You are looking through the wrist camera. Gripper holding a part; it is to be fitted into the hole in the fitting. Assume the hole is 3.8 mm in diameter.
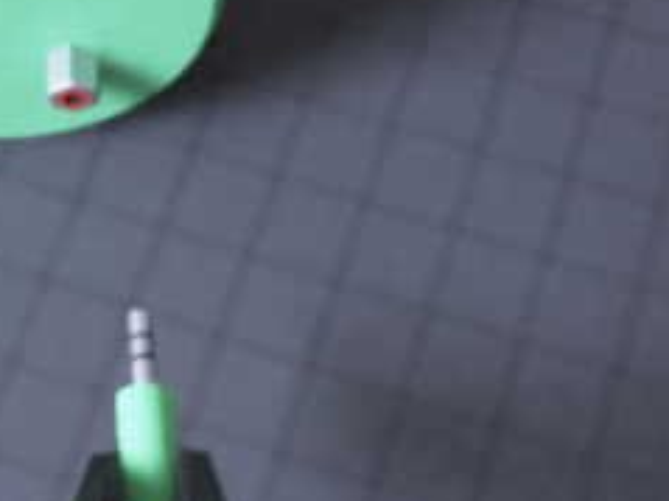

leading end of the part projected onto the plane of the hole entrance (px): (133, 73)
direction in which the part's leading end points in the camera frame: [-0.06, -0.92, 0.38]
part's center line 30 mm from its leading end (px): (152, 498)
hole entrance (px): (73, 99)
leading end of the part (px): (139, 312)
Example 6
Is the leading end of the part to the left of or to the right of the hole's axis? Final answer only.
right
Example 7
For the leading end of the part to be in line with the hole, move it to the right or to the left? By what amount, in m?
left, 0.0101 m
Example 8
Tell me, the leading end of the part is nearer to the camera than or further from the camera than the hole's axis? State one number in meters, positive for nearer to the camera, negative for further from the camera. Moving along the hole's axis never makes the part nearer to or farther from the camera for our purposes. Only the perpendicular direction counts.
0.0076
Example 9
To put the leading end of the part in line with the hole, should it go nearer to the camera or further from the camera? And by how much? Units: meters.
further, 0.0076 m
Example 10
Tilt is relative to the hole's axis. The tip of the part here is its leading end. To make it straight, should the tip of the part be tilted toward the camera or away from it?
The tip should be tilted 7° toward the camera.
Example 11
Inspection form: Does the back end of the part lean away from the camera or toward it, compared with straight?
The back end leans 7° toward the camera.
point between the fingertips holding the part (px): (151, 481)
